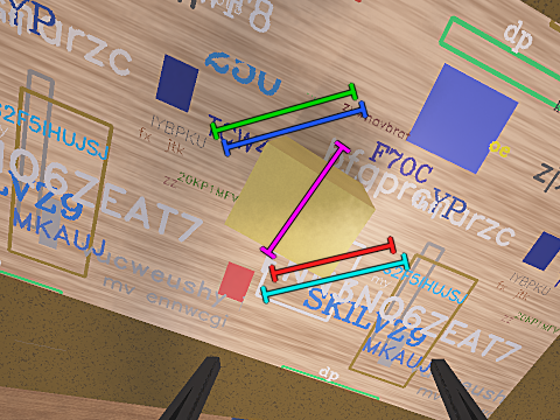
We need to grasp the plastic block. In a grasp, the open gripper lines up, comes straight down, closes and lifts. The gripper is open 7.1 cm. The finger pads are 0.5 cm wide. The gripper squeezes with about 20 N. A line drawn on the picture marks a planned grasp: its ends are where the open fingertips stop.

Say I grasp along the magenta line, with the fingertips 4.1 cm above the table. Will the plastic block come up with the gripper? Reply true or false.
true
